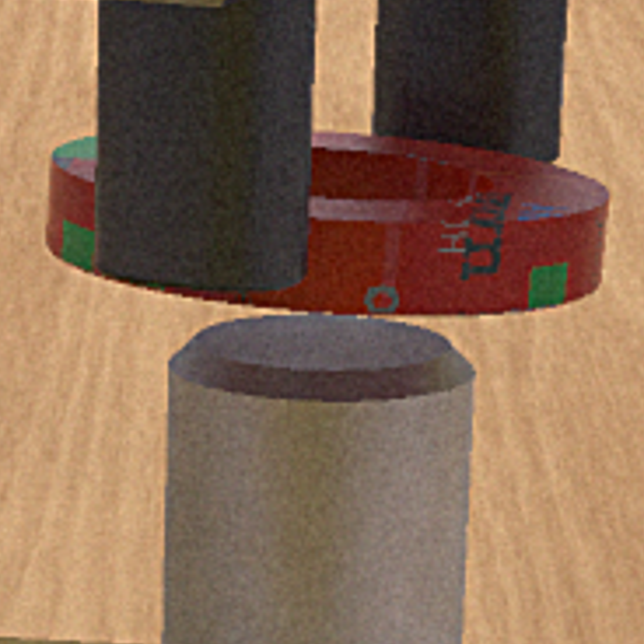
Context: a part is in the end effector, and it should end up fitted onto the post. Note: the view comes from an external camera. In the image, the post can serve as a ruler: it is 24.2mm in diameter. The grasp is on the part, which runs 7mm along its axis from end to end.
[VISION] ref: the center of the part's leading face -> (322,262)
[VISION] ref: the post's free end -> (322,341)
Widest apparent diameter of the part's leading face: 554 px
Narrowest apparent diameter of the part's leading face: 97 px
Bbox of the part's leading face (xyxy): [45, 213, 598, 317]
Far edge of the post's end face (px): (323,314)
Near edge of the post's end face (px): (321,369)
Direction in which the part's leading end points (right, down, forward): [-0.06, 0.95, 0.32]
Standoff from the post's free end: 6.2 mm
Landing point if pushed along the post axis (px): (319,341)
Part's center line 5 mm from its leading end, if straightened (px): (324,198)
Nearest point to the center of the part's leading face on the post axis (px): (325,262)

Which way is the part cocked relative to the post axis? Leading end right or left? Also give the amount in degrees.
Left, 3°

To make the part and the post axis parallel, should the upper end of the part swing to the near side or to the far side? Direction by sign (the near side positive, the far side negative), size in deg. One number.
2

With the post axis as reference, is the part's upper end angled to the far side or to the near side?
Far side
